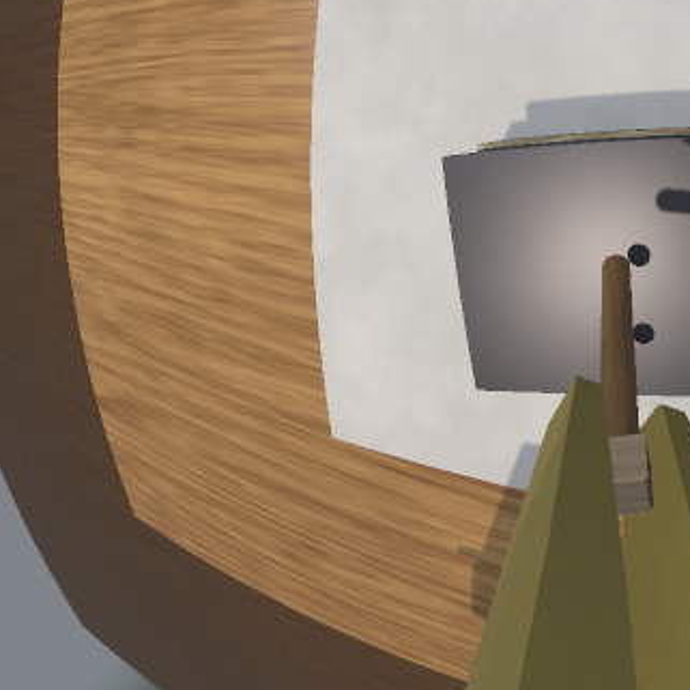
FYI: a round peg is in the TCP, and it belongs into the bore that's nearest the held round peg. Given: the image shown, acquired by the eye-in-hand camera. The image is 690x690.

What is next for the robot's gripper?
Tilt the round peg's rear end 10° left and 16° up in the image, pivoting on its tip. Move the round peg 6.3 mm down in the image. Then slide it straight in.
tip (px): x=616, y=266
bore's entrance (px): x=639, y=255
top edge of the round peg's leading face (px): x=616, y=254
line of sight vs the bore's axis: 16°
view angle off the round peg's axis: 32°
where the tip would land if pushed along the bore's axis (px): x=638, y=233
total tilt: 20°
